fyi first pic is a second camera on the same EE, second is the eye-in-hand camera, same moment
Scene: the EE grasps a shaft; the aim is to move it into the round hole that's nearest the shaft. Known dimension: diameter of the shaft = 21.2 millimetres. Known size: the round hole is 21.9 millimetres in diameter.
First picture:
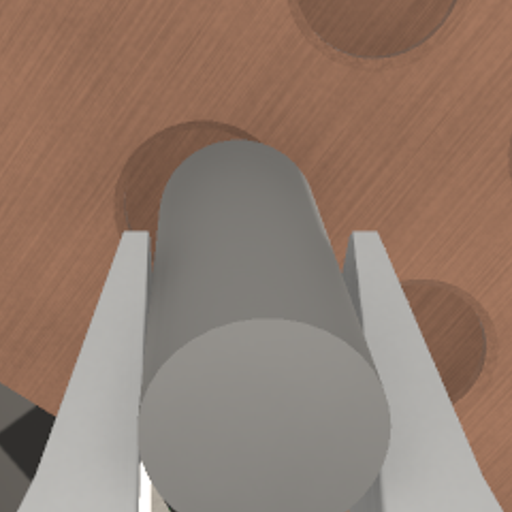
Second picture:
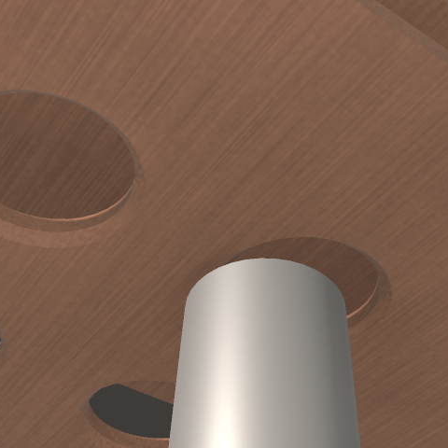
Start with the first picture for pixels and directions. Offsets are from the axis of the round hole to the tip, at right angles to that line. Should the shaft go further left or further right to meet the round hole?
left

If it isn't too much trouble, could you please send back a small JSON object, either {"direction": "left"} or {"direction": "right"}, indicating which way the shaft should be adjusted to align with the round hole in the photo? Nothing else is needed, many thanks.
{"direction": "left"}
